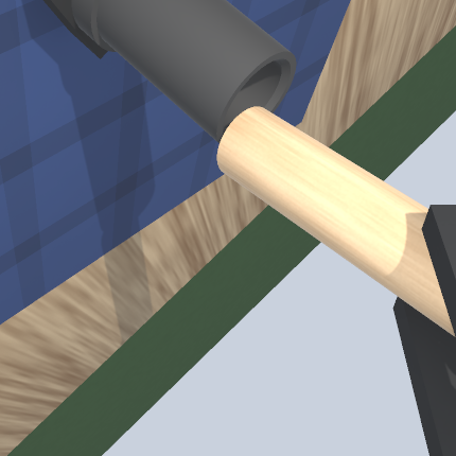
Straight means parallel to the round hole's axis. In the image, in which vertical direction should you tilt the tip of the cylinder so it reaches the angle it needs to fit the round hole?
Up
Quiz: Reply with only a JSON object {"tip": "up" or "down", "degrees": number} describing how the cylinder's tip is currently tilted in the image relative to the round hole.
{"tip": "down", "degrees": 7}
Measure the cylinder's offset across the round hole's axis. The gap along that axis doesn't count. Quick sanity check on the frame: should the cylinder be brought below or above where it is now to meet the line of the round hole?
Above
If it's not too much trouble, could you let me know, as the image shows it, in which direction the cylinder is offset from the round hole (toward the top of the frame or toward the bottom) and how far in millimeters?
Toward the bottom of the frame, 10.2 mm
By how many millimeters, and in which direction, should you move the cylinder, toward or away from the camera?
5.0 mm toward the camera
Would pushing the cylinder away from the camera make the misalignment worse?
Yes
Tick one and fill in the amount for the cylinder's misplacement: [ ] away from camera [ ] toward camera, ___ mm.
Away from camera, 5.0 mm
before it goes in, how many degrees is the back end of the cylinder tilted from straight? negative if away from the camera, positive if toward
+12°
